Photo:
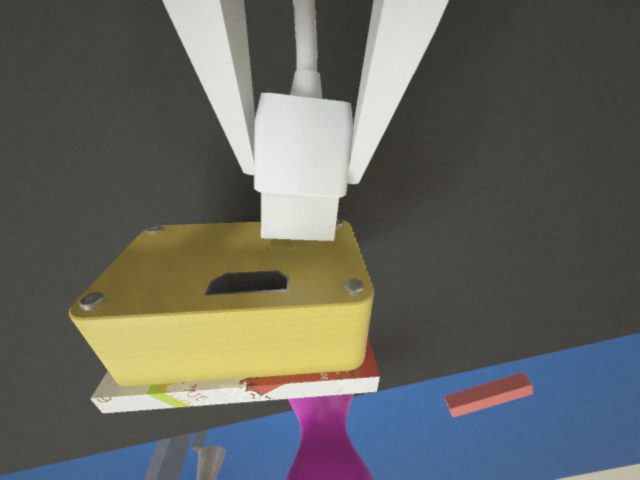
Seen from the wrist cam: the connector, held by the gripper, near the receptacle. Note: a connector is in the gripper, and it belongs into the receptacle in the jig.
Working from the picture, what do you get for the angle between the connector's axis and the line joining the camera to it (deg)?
70.1°
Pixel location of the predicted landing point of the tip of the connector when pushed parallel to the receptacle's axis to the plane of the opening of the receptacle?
(298, 258)
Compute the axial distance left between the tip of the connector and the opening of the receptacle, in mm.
8.6 mm
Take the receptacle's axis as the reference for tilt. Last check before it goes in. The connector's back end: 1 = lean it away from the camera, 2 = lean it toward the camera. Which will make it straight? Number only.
2
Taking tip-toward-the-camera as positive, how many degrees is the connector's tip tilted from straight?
10.4 degrees
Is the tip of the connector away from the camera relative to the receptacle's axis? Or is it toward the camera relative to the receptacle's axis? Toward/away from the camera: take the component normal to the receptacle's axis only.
Away
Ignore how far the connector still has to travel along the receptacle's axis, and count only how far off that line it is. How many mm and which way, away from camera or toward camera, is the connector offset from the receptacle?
8.1 mm away from the camera.
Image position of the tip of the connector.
(297, 235)
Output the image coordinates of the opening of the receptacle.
(249, 281)
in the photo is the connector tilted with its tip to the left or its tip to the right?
left
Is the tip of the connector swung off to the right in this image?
No.
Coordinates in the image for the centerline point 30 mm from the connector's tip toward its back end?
(304, 126)
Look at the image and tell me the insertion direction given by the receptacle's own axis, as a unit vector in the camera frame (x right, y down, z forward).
[0.00, 0.85, 0.53]
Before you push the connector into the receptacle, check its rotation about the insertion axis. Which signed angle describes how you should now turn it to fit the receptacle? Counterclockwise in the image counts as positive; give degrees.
-2.3°
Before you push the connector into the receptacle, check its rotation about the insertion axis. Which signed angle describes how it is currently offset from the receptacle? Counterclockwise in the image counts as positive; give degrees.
+2.3°
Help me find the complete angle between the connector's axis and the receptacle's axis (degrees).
12.6°
